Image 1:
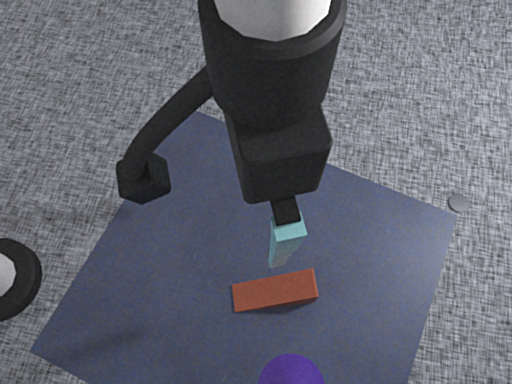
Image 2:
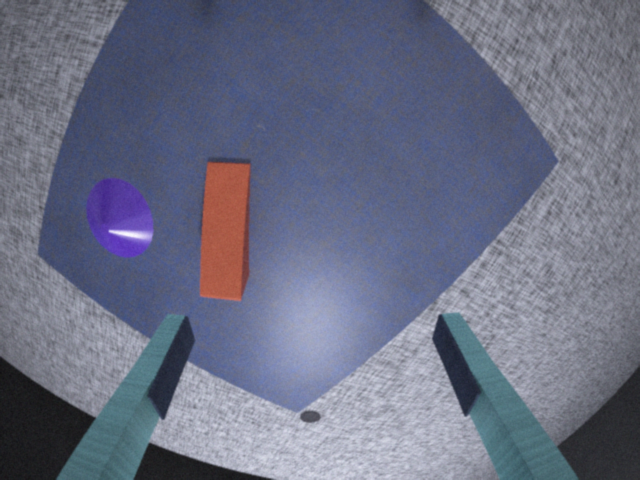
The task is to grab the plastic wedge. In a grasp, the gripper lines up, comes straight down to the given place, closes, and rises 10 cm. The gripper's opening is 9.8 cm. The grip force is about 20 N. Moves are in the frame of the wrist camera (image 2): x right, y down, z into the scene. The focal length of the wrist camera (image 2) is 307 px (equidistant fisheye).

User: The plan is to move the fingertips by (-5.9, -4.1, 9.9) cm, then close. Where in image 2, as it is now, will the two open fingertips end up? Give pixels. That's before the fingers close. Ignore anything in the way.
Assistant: (173, 232) and (302, 230)

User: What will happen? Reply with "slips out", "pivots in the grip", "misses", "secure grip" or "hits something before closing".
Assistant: secure grip

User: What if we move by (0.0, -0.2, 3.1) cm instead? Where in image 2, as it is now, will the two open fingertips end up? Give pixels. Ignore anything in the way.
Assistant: (215, 307) and (413, 305)

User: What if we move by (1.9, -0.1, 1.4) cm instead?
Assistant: (244, 319) and (460, 313)

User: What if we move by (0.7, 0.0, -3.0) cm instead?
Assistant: (175, 356) and (486, 348)
